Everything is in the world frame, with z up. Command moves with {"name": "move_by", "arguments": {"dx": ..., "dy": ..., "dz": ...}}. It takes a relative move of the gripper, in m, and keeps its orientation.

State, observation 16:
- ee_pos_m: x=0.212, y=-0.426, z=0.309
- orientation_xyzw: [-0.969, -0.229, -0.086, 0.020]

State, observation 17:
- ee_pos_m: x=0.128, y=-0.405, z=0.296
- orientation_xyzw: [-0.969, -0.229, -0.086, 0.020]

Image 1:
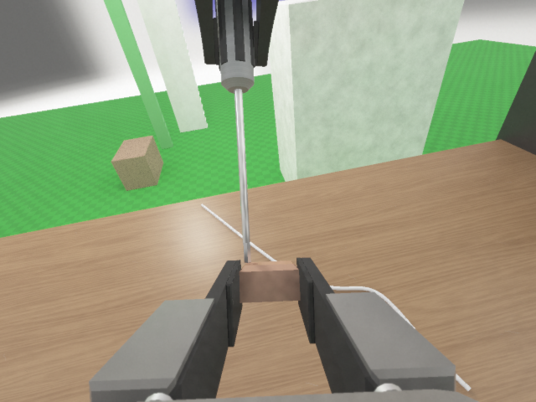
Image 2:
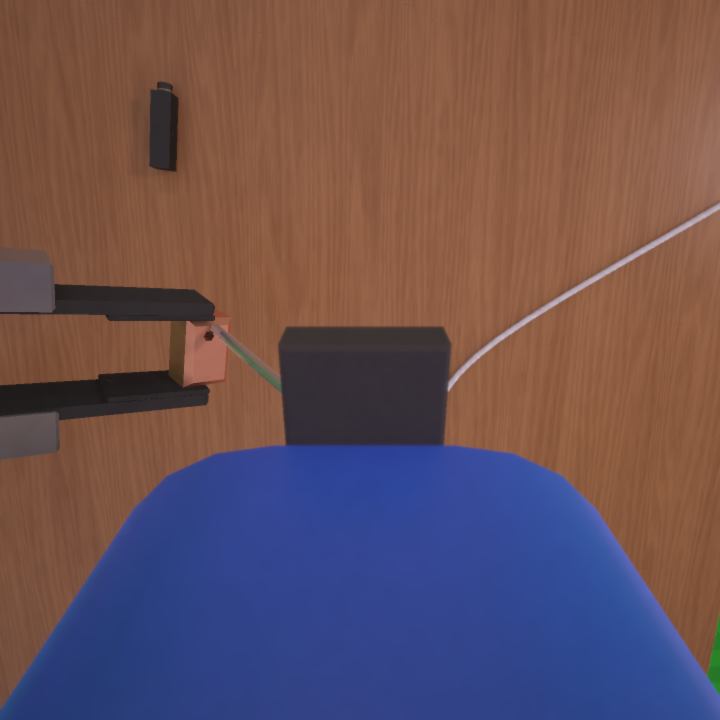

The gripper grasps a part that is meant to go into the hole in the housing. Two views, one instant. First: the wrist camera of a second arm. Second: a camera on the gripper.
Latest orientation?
[-0.969, -0.229, -0.086, 0.020]
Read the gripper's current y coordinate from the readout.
-0.405 m
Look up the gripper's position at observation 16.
x=0.212, y=-0.426, z=0.309
